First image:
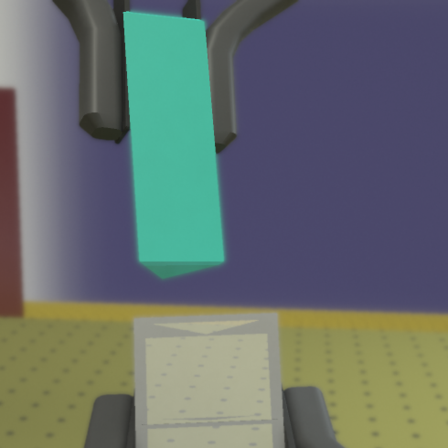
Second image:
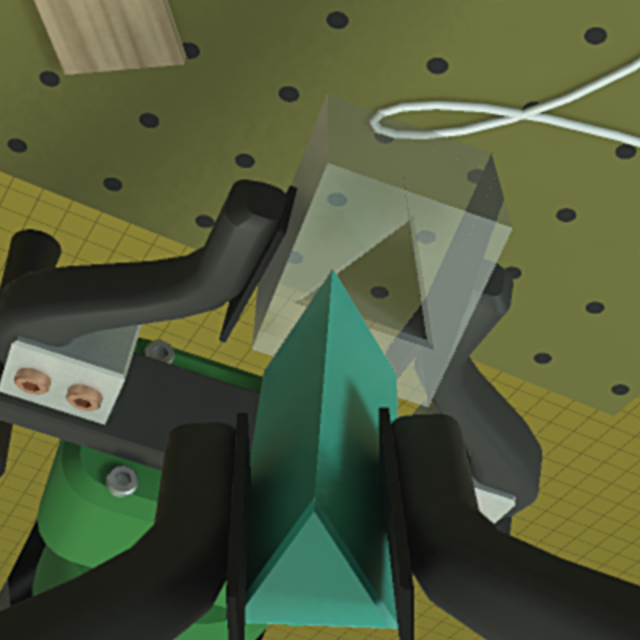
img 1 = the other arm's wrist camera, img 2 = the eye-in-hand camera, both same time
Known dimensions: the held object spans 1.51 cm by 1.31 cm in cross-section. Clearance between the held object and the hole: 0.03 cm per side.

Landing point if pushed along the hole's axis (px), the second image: (330,298)

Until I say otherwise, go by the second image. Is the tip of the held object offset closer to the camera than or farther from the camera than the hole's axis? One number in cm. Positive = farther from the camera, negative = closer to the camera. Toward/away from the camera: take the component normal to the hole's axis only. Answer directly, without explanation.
0.09

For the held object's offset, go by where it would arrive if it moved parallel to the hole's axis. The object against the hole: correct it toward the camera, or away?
toward the camera
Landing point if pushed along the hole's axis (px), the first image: (176,324)
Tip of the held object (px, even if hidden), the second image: (331,336)

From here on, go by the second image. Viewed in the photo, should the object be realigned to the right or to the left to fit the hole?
Right
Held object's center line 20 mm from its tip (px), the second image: (324,429)
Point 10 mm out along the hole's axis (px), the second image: (383,329)
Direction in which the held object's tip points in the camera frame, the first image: [0.08, 0.98, -0.20]

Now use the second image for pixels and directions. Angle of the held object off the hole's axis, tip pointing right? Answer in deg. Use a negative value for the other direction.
2

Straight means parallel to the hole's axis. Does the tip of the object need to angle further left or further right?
Further left

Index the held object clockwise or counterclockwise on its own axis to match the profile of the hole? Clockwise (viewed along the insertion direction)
Clockwise

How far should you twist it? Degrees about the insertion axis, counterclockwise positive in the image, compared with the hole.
-20
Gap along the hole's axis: 0.95 cm
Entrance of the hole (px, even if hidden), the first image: (206,326)
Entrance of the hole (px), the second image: (379,289)
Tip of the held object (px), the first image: (175,270)
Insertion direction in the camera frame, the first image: [0.04, 0.98, -0.20]
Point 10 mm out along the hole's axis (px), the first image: (204,269)
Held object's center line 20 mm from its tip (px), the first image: (167,159)

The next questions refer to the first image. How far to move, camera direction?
3.0 mm away from the camera.

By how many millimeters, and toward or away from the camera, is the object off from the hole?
3.0 mm toward the camera.
